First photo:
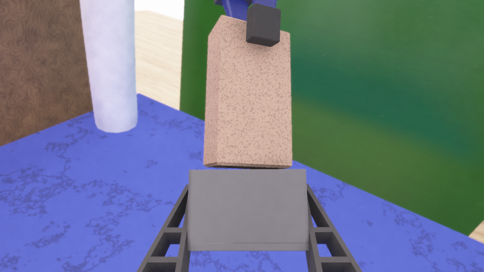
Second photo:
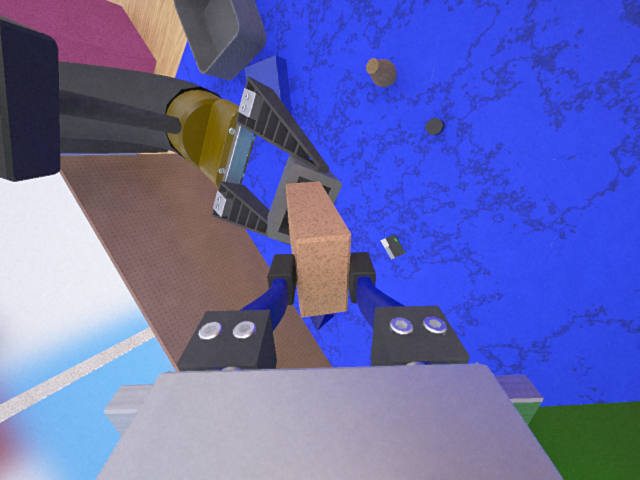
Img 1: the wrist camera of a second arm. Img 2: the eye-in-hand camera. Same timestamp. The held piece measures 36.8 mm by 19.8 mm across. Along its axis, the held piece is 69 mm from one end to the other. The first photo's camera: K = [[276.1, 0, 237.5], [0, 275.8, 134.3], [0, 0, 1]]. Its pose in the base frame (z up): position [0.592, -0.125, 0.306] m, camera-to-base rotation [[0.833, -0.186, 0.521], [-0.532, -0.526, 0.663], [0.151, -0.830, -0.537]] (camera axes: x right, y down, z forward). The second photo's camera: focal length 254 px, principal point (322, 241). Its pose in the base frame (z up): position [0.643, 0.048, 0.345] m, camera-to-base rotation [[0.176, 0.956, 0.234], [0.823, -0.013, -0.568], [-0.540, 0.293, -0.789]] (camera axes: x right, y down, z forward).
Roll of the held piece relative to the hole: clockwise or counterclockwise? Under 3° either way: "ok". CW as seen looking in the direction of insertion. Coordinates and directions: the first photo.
counterclockwise
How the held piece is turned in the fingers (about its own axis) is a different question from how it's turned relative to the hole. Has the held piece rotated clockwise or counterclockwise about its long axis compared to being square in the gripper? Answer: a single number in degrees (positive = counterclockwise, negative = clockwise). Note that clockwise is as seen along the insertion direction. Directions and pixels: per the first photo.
0
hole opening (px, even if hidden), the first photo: (246, 170)
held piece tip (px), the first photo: (247, 167)
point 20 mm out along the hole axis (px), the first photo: (246, 129)
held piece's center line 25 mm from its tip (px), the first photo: (247, 115)
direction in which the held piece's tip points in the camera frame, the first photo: [-0.02, 0.98, -0.18]
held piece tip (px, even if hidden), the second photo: (304, 211)
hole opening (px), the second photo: (303, 210)
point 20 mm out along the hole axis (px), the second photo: (308, 223)
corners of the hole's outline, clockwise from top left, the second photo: (299, 175), (331, 188), (307, 241), (277, 231)
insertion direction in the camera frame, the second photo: [-0.18, -0.46, 0.87]
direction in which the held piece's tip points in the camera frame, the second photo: [-0.18, -0.48, 0.86]
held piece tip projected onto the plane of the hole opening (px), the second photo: (303, 210)
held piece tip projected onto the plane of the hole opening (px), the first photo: (247, 170)
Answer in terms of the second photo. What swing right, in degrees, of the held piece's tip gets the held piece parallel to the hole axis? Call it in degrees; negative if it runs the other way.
0
